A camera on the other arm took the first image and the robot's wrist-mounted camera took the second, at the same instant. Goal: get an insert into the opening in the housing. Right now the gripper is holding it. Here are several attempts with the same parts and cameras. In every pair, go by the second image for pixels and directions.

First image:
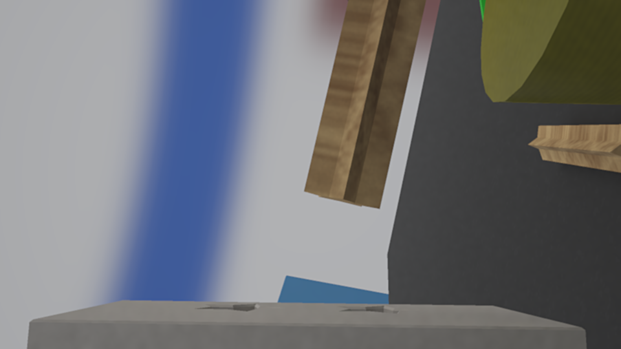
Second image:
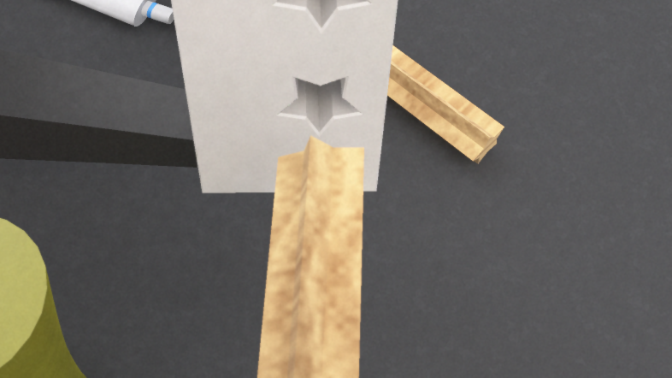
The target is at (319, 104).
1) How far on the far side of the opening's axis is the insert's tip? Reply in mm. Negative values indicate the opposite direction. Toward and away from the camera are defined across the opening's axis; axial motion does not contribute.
-6.5
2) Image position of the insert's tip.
(324, 159)
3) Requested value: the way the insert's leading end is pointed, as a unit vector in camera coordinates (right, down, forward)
[0.07, -0.85, 0.52]

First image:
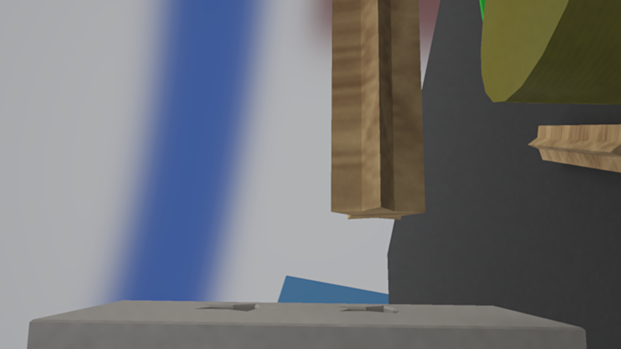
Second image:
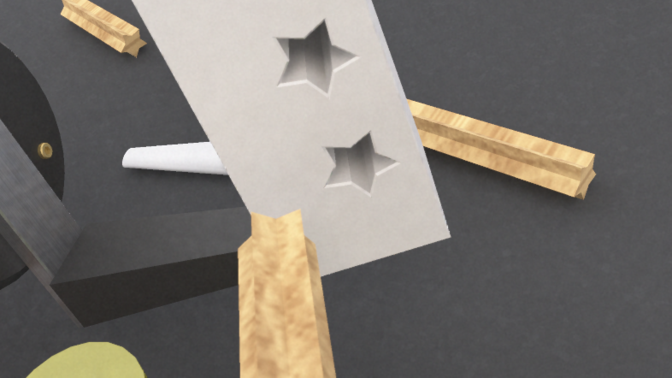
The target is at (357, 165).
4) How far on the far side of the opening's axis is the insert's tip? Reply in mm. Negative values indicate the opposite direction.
3.1
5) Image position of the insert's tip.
(276, 236)
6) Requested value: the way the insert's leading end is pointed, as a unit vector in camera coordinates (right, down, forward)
[-0.08, -0.54, 0.84]

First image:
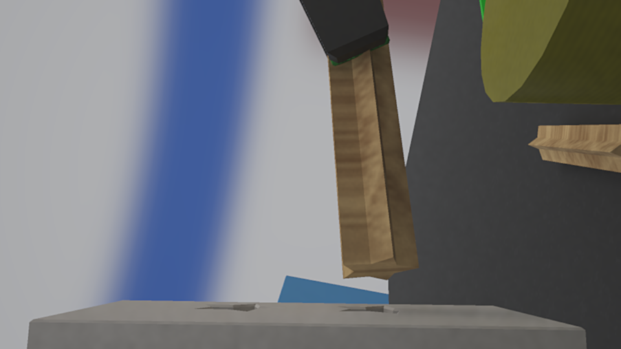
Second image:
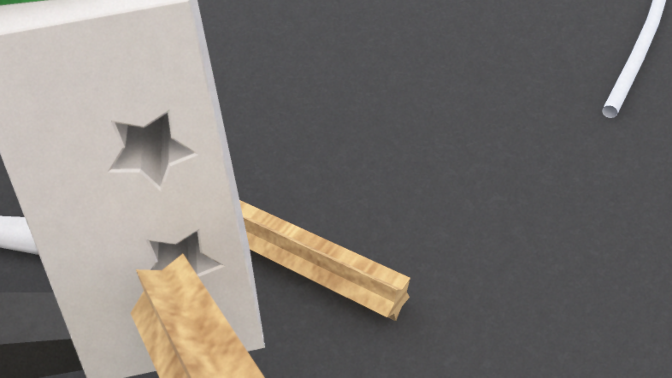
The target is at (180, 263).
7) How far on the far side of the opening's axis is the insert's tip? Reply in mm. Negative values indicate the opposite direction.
0.5
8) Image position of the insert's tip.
(165, 289)
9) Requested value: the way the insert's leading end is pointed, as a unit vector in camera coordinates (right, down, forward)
[-0.43, -0.33, 0.84]
